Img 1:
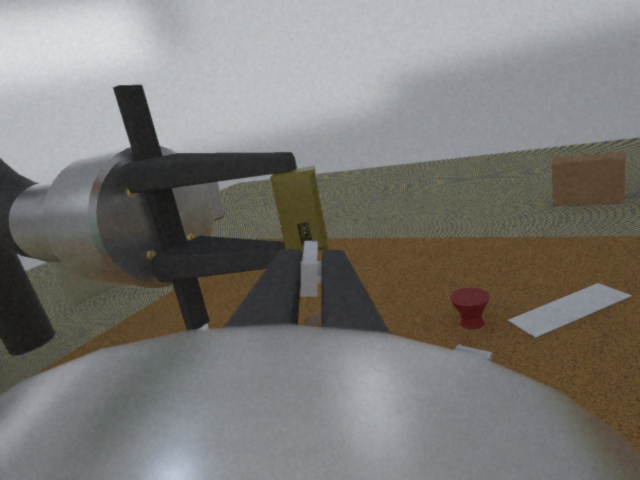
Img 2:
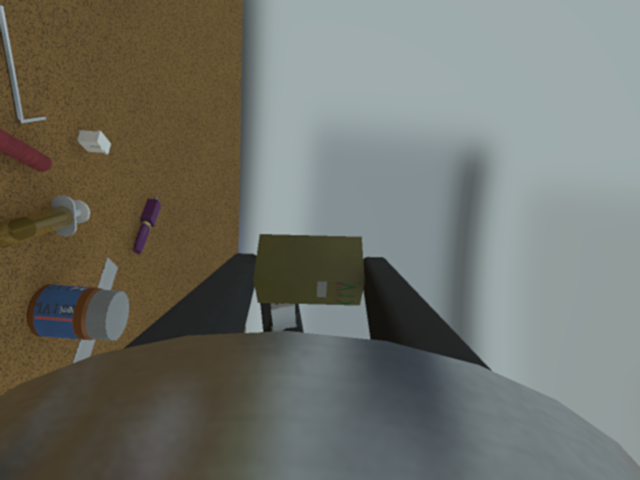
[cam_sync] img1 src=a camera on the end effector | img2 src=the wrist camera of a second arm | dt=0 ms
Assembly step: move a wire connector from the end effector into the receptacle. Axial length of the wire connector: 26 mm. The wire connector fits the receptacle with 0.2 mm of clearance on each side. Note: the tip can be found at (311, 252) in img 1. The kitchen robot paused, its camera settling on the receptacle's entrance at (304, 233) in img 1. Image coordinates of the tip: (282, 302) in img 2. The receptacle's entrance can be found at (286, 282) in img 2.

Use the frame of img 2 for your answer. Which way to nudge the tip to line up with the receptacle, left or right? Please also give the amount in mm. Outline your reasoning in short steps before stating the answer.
Tip at (282, 302), receptacle at (286, 282)
Gap along the axis ≈ 17.9 mm
Pushed straight in, it lands at (279, 276)
Its miss has a component of 6.5 px left
Scale that way ≈ 2.94 px/mm
Offset = 6.5 / 2.94 = 2.2 mm
=> Right, 2.2 mm

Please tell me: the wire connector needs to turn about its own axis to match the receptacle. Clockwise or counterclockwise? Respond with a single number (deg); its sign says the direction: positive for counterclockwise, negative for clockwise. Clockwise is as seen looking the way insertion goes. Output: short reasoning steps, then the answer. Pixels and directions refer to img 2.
Across its tip, its midline runs from (270, 304) to (294, 300)
Matched to the receptacle, that would run from (270, 302) to (294, 303)
So it's rolled about 11° clockwise
=> 11

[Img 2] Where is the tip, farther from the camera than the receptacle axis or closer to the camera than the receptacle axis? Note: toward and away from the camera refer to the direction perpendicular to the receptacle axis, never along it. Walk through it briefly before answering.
Img 2: tip at (282, 302), receptacle at (286, 282)
Img 1: tip at (311, 252), receptacle at (304, 233)
Let g be the gap along the axis, d the offset away from img 2's camera, and s the offset to the right in img 2
s ≈ -2.2 mm
In img 2 it looks 7.3 mm out along the axis: 0.53 g - 0.85 d - 0.01 s = 7.3
In img 1 it looks 3.1 mm across the axis (right is positive): 0.98 d - 0.18 s = 3.1
Solving: g = 18.2 mm, d = 2.8 mm
=> Farther
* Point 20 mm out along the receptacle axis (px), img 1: (302, 249)
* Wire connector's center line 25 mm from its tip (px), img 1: (309, 279)
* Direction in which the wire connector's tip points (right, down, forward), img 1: [0.01, -0.29, 0.96]
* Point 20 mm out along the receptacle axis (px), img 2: (288, 311)
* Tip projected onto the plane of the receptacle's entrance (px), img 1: (312, 238)
